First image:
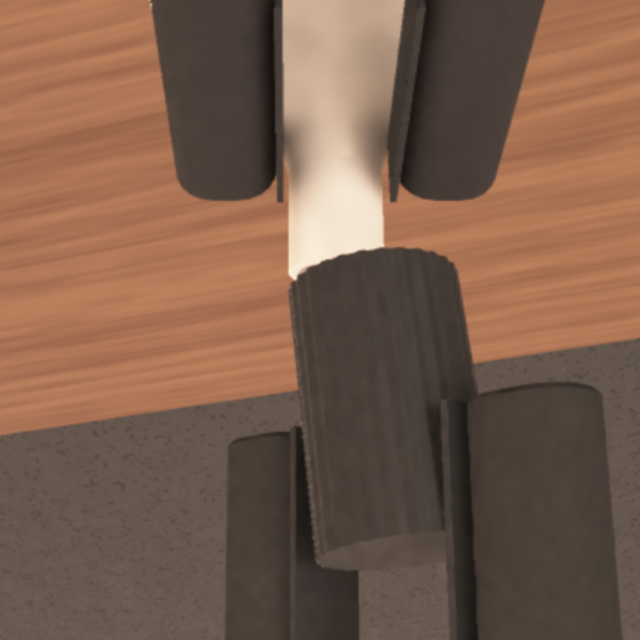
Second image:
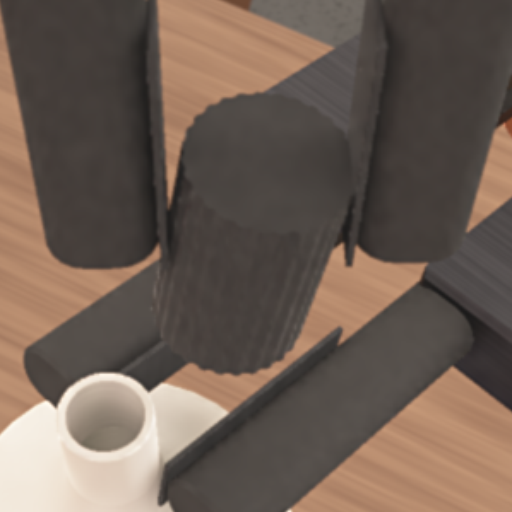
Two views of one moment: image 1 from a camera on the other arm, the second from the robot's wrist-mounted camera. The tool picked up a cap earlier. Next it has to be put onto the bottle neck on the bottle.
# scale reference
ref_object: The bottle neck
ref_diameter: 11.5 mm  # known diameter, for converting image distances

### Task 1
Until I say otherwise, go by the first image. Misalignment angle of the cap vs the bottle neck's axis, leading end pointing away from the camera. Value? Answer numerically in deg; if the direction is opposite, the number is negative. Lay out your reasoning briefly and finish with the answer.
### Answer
If it were straight, the cap would be seen about 72° from end-on
It's seen about 67° from end-on
Its tail end leans 72 - 67 = 5° nearer to the camera, so its leading end points further from the camera
Answer: 5
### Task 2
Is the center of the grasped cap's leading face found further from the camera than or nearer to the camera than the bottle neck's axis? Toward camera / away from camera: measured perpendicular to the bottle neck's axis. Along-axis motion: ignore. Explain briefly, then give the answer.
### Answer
The first image: leading end at [372, 284], bottle neck at [336, 274]
The second image: leading end at [228, 309], bottle neck at [105, 415]
Let g be the gap along the axis, d the offset away from the first image's camera, and s the offset to the right in the first image
s ≈ 4.0 mm
In the first image it looks 1.1 mm out along the axis: 0.95 g + 0.31 d = 1.1
In the second image it looks 15.9 mm across the axis (right is positive): -0.78 d + 0.62 s = 15.9
Solving: g = 6.8 mm, d = -17.2 mm
Answer: Nearer
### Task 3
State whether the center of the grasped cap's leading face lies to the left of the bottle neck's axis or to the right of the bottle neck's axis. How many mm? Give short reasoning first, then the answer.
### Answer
Leading end at [372, 284], bottle neck at [336, 274]
Gap along the axis ≈ 6.8 mm
Pushed straight on, it lands at [371, 223]
Its miss has a component of 35.5 px to the right
Scale that way ≈ 8.83 px/mm
Offset = 35.5 / 8.83 = 4.0 mm
Answer: 4.0 mm right
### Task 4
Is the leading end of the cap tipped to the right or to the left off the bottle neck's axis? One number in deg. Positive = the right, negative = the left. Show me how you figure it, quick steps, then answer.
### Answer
Leading end at [372, 284]
20 mm back along its center line: [398, 471]
If it were straight, that would be at [377, 476]
The difference has a component of 20.5 px to the right
At about 10.19 px/mm, that's 20.5 / 10.19 = 2.0 mm
Its tail end leans asin(2.0 / 20) = 6° that way, so its leading end points to the left
Answer: -6
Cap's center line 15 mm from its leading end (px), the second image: [249, 235]
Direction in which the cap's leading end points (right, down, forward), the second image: [-0.14, 0.53, 0.84]
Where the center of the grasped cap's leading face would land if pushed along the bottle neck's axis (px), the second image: [227, 338]
